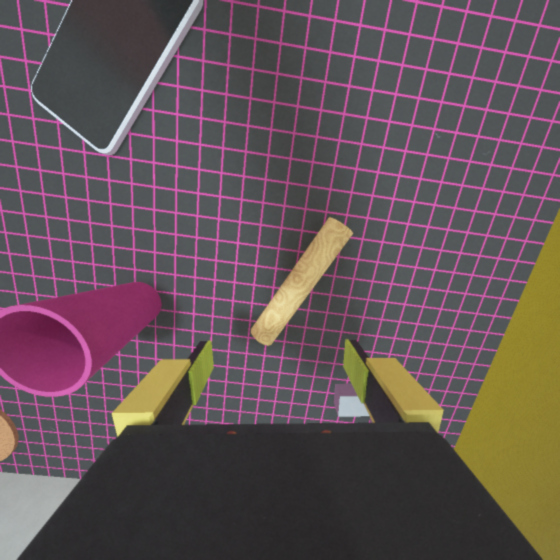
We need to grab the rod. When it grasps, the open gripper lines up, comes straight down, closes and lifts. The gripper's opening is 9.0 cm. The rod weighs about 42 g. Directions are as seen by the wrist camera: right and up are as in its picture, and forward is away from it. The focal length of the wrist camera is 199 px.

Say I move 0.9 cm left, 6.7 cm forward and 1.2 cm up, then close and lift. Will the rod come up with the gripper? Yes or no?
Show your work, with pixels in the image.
Open fingertips: (226, 317) and (314, 317)
Their height above the table: 1.0 cm
Way in: clear.
The fingers overlap it by 1.6 cm from their tips.
Width at the pads: 4.5 cm
Once gripped, the pads press on it head-on.
Weight: about 42 g
Center of mass: (298, 284), 4.3 cm horizontally from the middle of where it's gripped
The pads can hold that.
Answer: Yes

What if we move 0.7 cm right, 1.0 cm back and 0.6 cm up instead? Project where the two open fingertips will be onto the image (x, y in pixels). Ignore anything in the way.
(218, 350) and (360, 349)

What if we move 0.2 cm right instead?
(215, 353) and (347, 352)

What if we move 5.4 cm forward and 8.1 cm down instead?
(231, 417) and (325, 417)

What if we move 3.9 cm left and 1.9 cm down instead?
(155, 382) and (287, 381)
